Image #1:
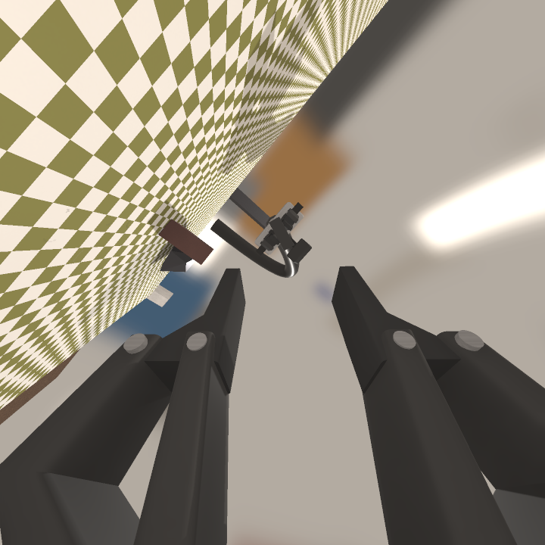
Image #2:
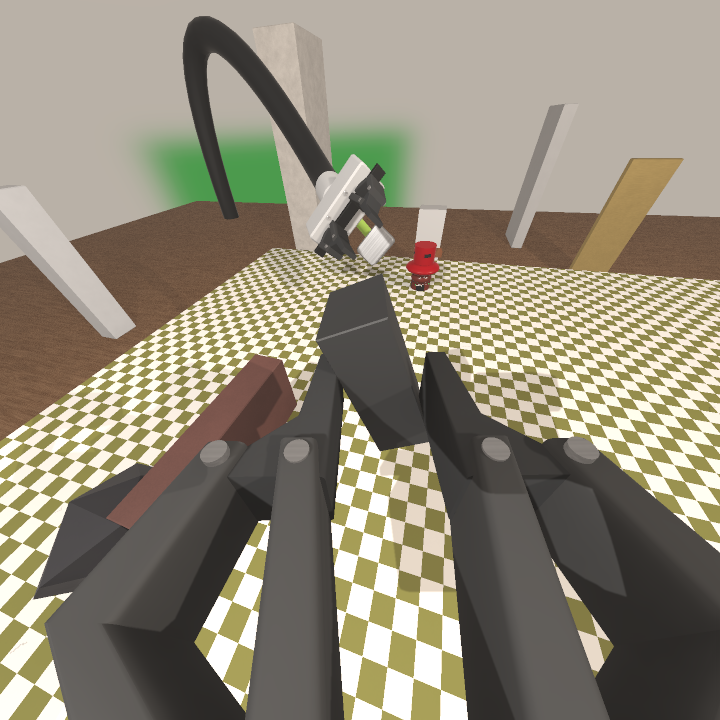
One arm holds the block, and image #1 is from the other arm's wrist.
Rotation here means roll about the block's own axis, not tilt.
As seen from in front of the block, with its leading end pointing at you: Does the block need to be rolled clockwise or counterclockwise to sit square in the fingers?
Counterclockwise
